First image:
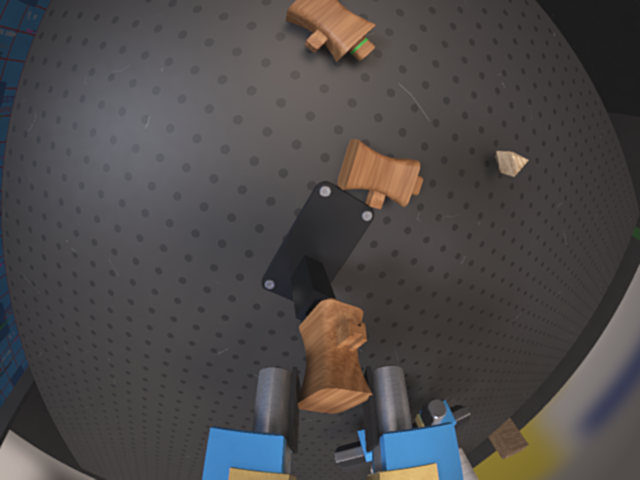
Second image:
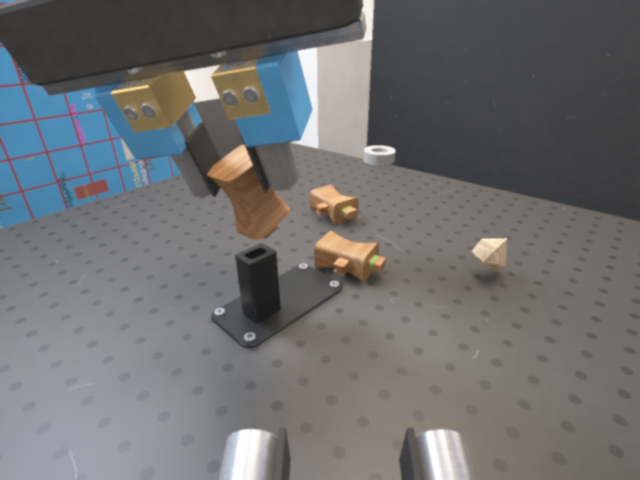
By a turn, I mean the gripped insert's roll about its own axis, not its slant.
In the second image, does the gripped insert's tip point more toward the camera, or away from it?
Away
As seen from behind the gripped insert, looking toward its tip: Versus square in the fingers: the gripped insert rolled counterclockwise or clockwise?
Clockwise
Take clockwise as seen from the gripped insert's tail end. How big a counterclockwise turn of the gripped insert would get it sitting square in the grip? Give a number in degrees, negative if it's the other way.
28
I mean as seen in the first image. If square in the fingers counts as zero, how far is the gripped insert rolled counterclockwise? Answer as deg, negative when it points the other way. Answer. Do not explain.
-28
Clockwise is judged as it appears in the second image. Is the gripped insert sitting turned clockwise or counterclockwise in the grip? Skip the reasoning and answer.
Clockwise
